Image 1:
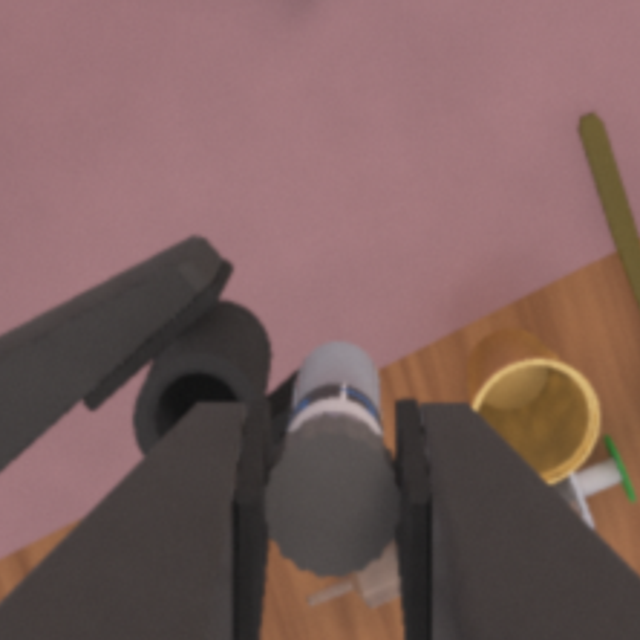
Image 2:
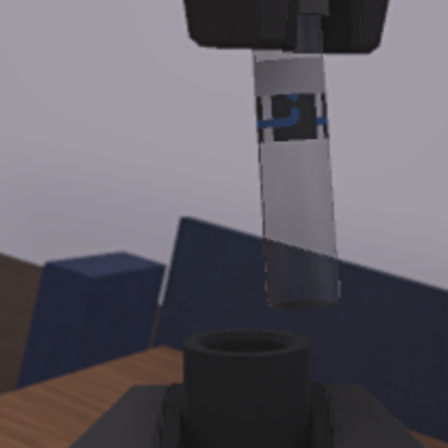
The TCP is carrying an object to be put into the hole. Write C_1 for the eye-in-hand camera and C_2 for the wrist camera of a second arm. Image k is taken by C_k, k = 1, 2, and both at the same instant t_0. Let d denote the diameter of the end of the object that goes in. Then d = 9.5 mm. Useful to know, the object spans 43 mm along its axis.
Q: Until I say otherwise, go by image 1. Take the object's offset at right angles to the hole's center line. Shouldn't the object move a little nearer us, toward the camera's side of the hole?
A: No

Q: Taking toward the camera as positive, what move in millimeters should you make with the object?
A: -7.0 mm

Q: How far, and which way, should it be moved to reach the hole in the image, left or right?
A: 15.3 mm left

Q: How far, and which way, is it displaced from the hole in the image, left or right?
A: 15.3 mm right

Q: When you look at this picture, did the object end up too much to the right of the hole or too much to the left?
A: right

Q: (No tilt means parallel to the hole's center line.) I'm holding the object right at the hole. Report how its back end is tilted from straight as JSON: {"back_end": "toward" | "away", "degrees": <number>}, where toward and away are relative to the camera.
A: {"back_end": "toward", "degrees": 4}

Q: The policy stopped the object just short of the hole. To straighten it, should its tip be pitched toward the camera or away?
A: Its tip should be pitched toward the camera.

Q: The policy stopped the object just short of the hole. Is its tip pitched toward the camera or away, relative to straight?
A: Its tip is pitched away from the camera.
